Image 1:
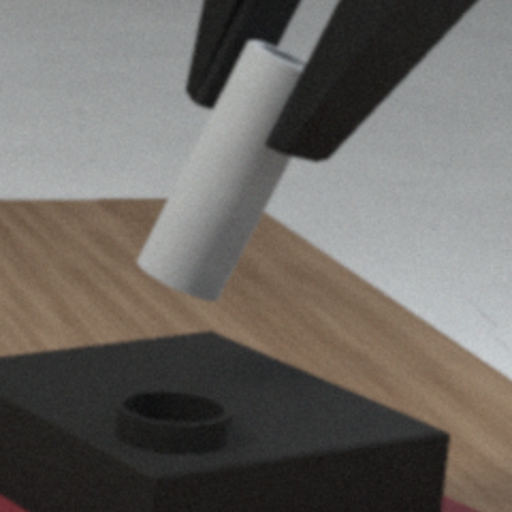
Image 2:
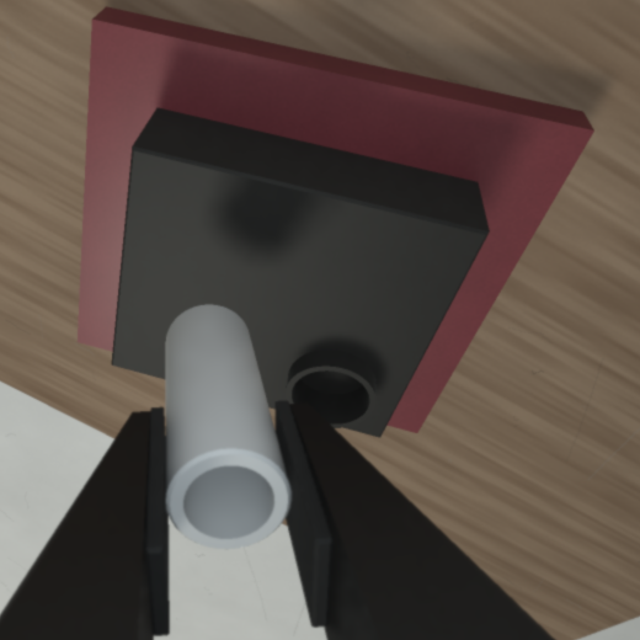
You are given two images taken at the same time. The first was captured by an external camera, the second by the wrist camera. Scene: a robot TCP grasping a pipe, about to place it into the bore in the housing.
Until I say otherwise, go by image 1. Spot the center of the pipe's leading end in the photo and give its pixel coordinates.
[177, 279]
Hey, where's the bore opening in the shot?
[173, 407]
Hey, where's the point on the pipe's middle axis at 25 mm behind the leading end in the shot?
[228, 179]
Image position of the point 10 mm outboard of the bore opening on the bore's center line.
[177, 361]
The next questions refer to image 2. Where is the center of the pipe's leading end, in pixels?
[208, 343]
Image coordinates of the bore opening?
[330, 398]
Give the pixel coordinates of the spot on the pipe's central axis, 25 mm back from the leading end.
[215, 401]
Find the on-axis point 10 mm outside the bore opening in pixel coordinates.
[327, 426]
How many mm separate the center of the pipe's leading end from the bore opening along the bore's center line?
16.4 mm
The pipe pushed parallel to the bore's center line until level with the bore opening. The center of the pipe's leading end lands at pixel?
[221, 299]
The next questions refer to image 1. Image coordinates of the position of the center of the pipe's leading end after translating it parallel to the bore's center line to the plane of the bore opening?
[171, 350]
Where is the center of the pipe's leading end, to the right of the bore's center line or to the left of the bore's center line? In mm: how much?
1.3 mm left
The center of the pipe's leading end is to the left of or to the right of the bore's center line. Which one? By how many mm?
1.3 mm left
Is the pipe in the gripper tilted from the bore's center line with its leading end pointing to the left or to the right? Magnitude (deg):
21.6° left
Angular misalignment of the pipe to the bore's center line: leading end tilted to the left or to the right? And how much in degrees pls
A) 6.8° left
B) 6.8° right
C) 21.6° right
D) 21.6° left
D
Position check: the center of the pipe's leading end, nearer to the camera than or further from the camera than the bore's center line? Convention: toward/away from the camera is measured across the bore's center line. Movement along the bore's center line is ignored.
further
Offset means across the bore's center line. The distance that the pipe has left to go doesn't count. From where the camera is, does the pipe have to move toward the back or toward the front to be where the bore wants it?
front
